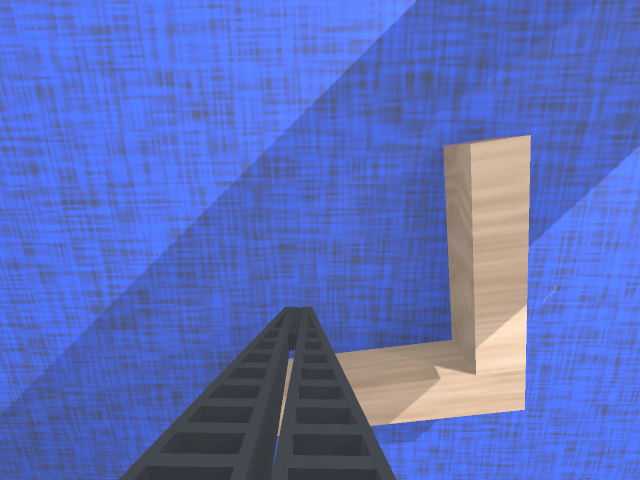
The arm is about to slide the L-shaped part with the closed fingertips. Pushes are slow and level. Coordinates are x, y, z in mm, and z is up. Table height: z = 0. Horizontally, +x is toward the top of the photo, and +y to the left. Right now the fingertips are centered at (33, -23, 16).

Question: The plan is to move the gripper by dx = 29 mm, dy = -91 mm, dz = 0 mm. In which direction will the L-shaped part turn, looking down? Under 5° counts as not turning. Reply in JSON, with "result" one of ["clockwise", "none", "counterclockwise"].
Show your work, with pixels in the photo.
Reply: The push goes from (298, 314) to (544, 245).
In the photo, it goes mostly right.
The center of mass is at (411, 335). Projected to the push's height, it's at (414, 341).
The push's line passes above the center of mass.
Pushing right, above the center of mass, turns it clockwise.
Answer: {"result": "clockwise"}

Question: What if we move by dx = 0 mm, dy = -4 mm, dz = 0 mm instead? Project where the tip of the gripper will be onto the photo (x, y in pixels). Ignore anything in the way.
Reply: (309, 314)

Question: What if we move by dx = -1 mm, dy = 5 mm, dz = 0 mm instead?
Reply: (285, 316)

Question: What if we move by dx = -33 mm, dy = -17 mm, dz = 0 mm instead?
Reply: (339, 385)

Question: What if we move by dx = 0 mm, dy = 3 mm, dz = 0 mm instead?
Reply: (292, 315)
